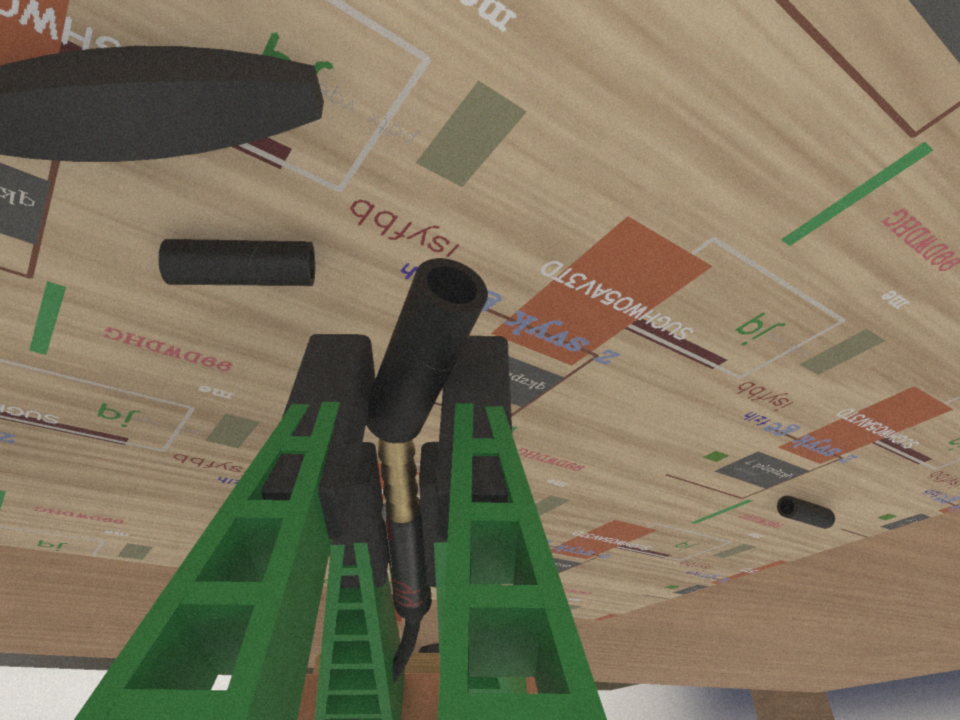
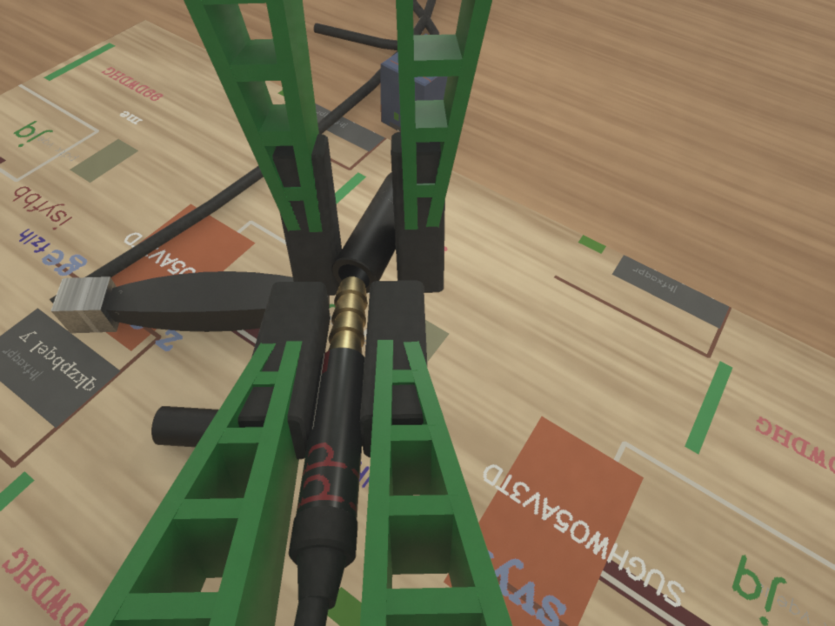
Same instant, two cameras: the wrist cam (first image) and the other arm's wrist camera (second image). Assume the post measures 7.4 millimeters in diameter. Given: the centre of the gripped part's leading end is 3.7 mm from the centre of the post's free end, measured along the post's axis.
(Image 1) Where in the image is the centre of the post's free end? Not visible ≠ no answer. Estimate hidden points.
(394, 432)
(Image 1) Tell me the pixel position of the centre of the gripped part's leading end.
(393, 418)
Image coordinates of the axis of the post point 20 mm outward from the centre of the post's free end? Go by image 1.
(385, 350)
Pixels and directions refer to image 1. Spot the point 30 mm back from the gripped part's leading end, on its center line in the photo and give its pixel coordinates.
(441, 309)
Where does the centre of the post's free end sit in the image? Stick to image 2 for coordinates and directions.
(352, 287)
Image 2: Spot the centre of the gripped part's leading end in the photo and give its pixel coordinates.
(353, 277)
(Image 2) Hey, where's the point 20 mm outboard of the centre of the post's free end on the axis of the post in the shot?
(358, 238)
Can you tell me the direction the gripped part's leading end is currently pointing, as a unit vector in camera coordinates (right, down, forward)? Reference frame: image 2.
[-0.31, 0.72, -0.62]
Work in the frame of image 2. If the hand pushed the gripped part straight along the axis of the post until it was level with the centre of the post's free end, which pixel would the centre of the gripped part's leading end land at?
(352, 286)
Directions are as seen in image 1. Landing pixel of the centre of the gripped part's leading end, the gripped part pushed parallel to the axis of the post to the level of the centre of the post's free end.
(394, 432)
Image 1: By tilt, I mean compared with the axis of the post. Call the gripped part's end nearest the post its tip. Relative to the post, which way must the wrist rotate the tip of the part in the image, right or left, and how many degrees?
Right, 18 degrees
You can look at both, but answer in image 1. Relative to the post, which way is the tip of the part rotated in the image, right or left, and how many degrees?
Left, 18 degrees
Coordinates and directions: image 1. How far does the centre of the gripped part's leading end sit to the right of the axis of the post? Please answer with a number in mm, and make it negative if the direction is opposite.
0.0
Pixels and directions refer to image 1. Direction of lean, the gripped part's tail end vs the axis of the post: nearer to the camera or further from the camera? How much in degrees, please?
Nearer, 12°
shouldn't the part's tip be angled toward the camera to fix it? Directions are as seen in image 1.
yes
